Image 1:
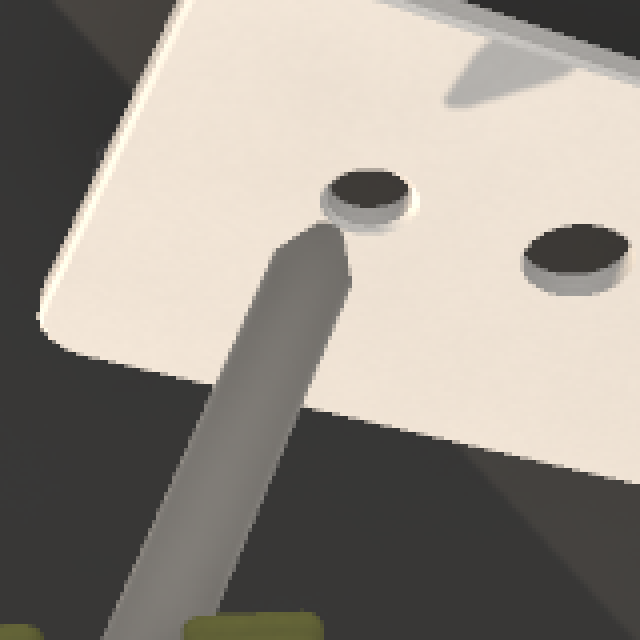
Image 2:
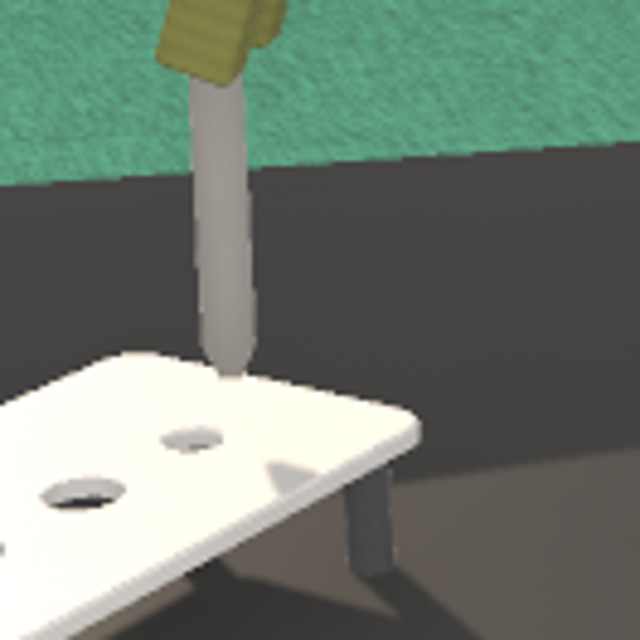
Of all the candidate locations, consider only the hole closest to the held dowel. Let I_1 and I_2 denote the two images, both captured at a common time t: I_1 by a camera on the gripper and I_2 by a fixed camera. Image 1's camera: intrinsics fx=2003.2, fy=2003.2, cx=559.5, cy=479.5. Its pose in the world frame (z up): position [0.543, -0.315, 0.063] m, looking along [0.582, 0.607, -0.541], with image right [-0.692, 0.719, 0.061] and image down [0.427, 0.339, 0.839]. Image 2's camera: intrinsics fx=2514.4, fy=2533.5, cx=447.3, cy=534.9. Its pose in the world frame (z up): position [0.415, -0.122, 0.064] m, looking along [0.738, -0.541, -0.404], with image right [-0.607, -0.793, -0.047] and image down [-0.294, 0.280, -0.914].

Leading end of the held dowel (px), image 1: (328, 232)
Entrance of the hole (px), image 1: (370, 202)
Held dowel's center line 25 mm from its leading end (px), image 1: (192, 547)
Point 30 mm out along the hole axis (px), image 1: (374, 569)
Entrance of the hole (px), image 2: (194, 438)
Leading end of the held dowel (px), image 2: (230, 378)
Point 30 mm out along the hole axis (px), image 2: (167, 154)
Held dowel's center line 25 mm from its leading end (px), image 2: (218, 133)
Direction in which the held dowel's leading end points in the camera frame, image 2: [0.05, 1.00, 0.07]
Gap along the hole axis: 5.7 mm
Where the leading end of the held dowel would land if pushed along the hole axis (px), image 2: (235, 429)
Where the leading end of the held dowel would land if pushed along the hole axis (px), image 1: (328, 168)
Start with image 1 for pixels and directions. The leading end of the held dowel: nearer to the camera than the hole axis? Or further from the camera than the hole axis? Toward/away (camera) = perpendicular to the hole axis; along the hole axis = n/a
Nearer
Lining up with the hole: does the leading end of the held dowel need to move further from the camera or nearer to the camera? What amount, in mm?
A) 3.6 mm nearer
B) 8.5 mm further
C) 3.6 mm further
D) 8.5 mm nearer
C
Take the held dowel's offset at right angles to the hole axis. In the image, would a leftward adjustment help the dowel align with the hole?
No
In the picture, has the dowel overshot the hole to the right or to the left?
It has overshot to the left.
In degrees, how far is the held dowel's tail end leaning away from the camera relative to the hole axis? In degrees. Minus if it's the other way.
5
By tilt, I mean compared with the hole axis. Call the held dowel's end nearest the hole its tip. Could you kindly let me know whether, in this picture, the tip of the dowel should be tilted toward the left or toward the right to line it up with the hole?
The tip should be tilted toward the left.
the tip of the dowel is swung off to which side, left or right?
right
